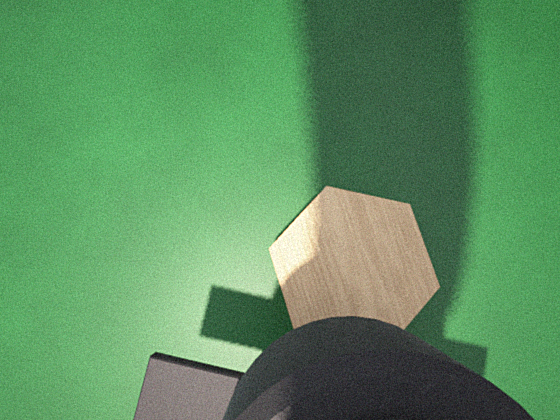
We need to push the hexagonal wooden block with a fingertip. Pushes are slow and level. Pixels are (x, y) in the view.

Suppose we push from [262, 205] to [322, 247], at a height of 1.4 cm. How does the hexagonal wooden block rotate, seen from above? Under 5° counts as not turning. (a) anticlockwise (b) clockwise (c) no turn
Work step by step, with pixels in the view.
In the view, it goes mostly right.
The center of mass is at [348, 266].
The push's line passes through the center of mass.
Pushing right, through the center of mass, slides it with almost no turn.
Answer: c
